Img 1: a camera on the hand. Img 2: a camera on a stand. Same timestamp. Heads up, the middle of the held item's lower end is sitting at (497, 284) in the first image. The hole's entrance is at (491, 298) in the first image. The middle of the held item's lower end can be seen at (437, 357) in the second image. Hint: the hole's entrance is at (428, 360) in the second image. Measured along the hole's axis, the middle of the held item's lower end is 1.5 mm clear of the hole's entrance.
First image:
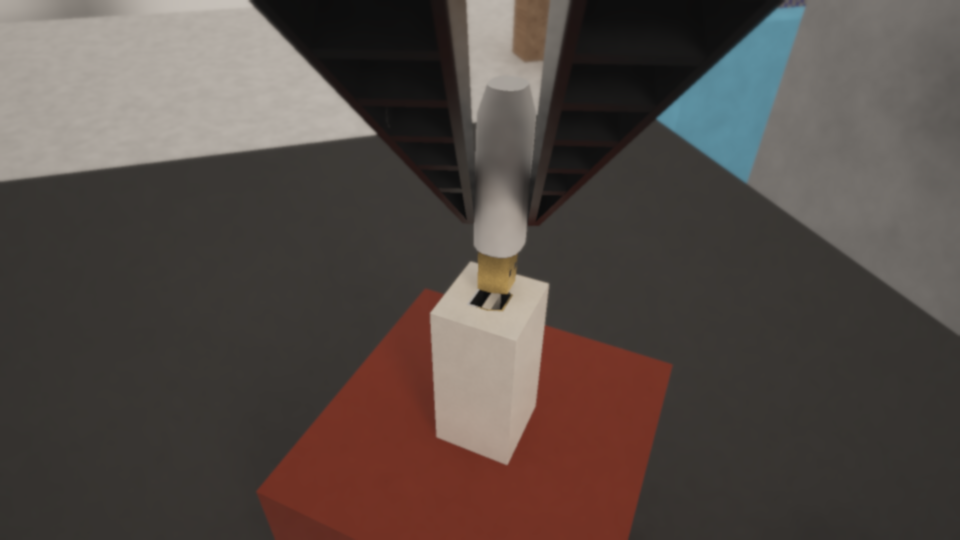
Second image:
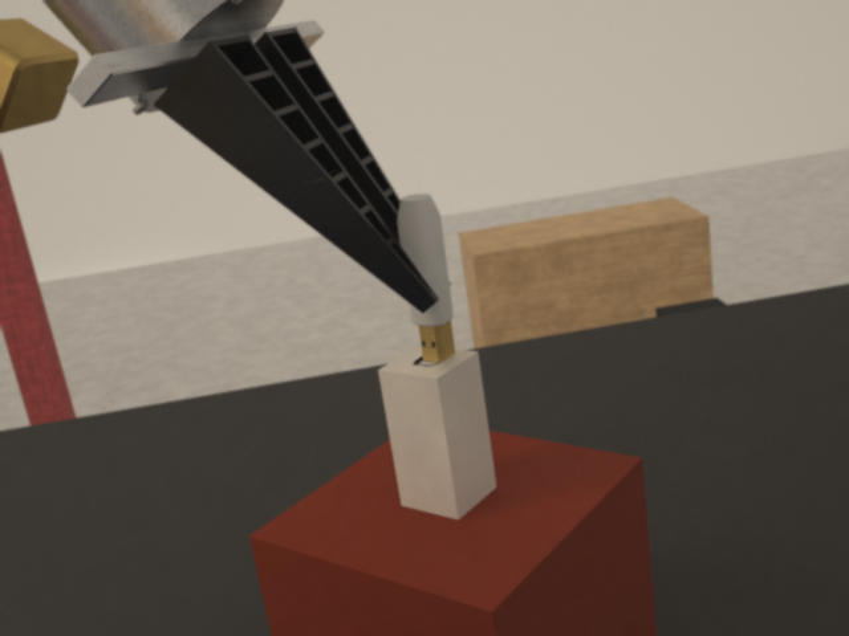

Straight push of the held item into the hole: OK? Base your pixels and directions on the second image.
No. Shift the held item 3.0 mm to the left and 2.3 mm away from the viewer. Then push it straight in.
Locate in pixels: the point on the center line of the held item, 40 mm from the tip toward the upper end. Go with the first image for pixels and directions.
(505, 129)
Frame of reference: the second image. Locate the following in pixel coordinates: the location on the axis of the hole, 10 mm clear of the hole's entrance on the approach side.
(423, 330)
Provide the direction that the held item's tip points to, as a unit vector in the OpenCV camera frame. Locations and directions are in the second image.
[0.13, 0.94, 0.33]
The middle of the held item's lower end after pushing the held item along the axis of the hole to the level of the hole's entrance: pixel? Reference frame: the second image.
(438, 362)
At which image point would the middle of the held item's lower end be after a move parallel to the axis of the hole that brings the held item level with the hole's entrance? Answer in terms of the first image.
(497, 288)
